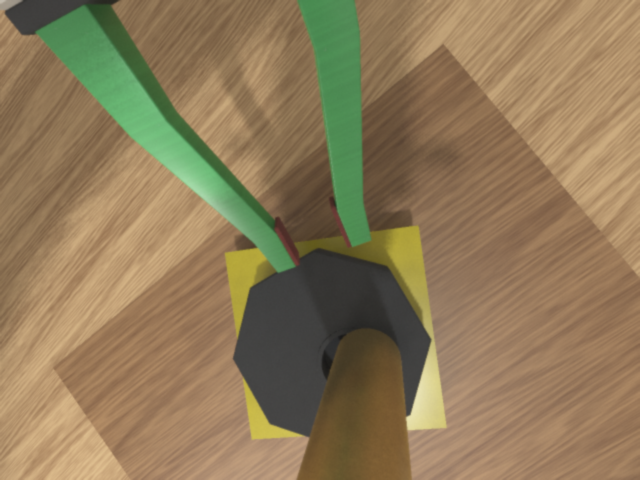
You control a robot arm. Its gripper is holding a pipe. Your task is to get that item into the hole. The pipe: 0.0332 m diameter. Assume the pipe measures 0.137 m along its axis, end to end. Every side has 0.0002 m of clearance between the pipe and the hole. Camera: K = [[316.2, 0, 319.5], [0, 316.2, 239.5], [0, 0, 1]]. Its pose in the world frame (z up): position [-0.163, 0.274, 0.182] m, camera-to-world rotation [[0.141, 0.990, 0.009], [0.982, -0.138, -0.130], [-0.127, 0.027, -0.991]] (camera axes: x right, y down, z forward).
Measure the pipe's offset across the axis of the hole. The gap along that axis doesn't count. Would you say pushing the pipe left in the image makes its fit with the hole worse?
No
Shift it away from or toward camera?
Away
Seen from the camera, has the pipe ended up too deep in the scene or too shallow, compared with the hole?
Too shallow
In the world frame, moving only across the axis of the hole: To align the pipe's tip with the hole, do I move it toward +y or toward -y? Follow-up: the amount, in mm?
8.6 mm -y
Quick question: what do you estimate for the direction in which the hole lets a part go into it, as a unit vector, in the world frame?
[0.00, 0.00, -1.00]
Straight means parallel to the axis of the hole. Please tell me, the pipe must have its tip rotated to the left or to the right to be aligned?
To the left.
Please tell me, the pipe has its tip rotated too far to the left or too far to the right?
Too far to the right.
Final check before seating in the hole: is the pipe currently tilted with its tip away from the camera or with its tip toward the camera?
It is tilted with its tip 7° toward the camera.
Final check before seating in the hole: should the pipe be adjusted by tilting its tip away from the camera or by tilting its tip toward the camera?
It should be adjusted by tilting its tip 7° away from the camera.
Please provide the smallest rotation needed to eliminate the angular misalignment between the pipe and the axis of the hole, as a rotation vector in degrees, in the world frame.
[-5, -6, 0]
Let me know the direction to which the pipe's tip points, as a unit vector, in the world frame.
[-0.11, 0.09, -0.99]
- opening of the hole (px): (352, 364)
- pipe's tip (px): (367, 358)
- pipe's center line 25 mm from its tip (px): (364, 388)
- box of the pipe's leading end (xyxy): [336, 328, 401, 388]
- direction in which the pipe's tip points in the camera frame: [0.20, -0.15, 0.97]
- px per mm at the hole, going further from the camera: 1.9
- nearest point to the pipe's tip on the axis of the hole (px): (352, 368)
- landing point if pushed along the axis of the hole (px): (367, 355)
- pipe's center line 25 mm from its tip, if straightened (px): (369, 381)
